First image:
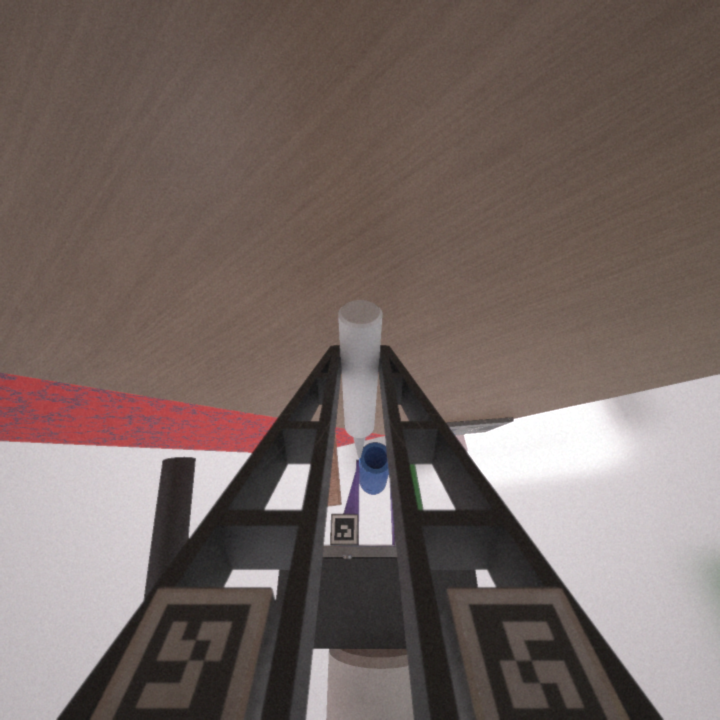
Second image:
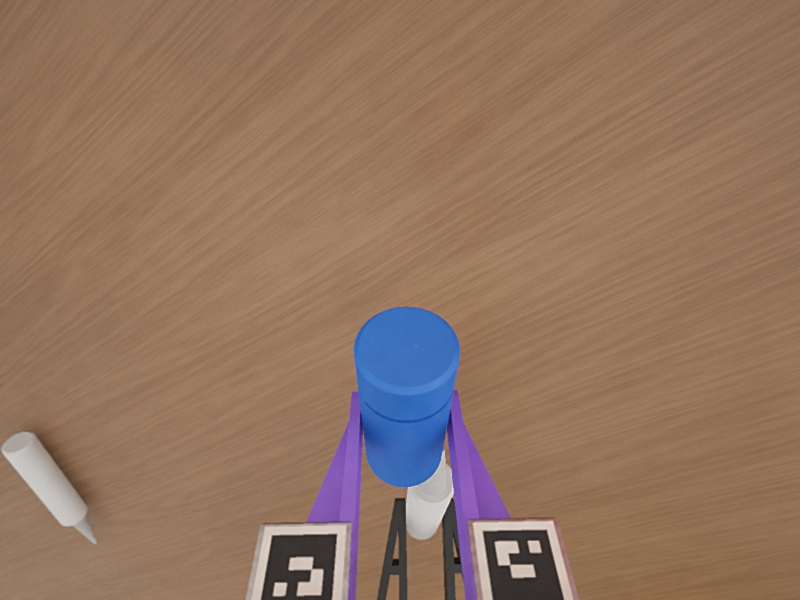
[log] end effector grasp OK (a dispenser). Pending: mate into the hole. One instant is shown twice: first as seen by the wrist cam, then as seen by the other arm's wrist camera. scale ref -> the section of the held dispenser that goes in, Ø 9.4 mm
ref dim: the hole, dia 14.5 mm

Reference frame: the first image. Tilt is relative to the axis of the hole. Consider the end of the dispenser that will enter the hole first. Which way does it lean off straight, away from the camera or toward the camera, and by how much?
Toward the camera, 6.1°

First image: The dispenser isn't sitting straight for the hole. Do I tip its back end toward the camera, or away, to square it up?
Toward

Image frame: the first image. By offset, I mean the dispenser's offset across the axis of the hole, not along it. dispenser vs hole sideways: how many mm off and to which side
10.3 mm, left

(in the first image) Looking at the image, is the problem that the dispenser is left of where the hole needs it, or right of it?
It's left of it.
